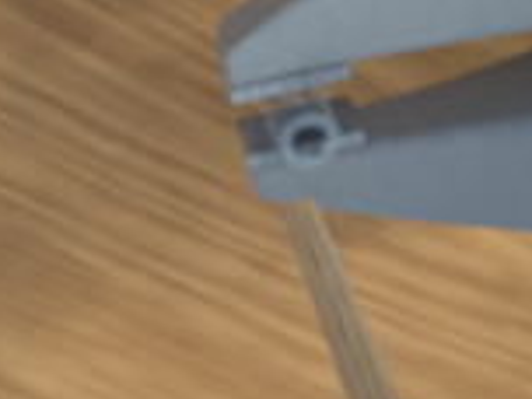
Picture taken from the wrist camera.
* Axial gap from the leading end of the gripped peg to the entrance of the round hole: 22.6 mm
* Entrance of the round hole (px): (309, 142)

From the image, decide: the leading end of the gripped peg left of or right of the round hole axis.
Left

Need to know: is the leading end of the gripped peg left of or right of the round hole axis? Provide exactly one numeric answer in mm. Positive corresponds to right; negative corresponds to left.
-4.4
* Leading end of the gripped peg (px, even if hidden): (299, 210)
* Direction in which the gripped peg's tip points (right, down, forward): [-0.19, -0.36, 0.92]
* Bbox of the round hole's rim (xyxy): [292, 126, 327, 157]

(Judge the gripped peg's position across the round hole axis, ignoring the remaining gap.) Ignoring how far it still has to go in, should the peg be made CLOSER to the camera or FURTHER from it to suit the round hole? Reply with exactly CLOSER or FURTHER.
FURTHER
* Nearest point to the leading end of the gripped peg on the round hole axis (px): (352, 240)
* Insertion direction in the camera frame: [-0.19, -0.36, 0.92]
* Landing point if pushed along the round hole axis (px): (262, 112)
